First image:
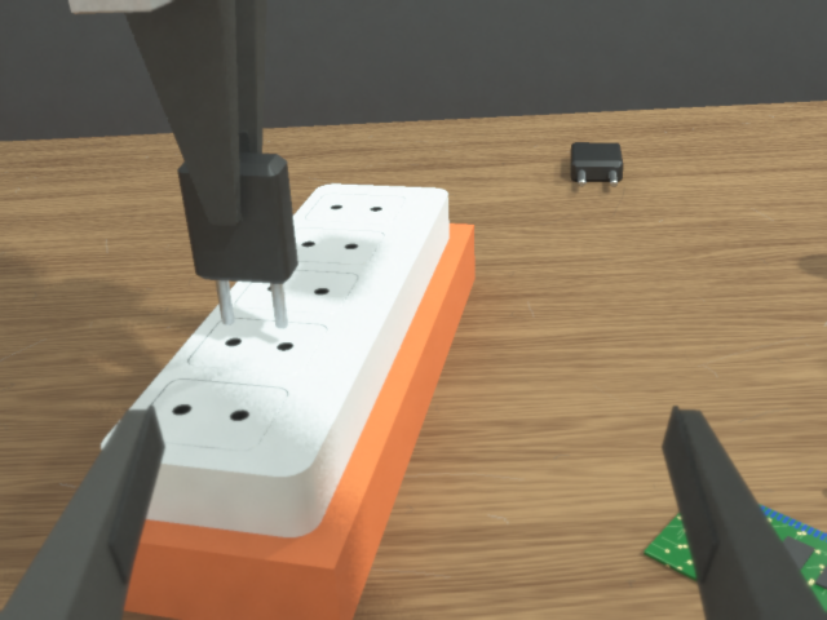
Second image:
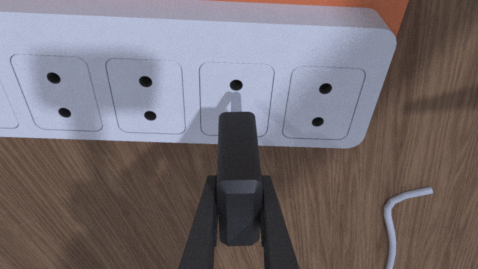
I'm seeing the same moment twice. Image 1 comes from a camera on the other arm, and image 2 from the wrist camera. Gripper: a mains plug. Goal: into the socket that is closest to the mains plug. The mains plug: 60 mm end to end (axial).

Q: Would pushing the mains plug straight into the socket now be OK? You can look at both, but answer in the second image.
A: Not yet. Twist the mains plug 3° clockwise, as seen from its back end. Then push it straight in.
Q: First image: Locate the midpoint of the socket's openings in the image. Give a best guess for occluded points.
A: (259, 344)
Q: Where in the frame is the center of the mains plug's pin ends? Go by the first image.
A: (255, 324)
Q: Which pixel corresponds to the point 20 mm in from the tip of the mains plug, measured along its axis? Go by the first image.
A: (247, 272)
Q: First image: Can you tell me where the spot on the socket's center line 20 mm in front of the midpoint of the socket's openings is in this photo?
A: (251, 293)
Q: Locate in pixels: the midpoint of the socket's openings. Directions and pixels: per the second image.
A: (235, 102)
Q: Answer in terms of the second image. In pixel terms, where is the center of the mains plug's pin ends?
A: (236, 113)
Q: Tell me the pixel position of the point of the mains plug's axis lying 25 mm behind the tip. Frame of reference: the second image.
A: (237, 150)
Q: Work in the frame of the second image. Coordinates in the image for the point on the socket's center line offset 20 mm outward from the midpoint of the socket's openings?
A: (235, 129)
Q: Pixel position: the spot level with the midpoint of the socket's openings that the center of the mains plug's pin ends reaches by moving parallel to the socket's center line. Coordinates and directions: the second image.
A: (236, 103)
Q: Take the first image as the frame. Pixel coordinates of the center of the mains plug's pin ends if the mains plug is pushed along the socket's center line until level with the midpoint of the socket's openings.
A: (258, 344)
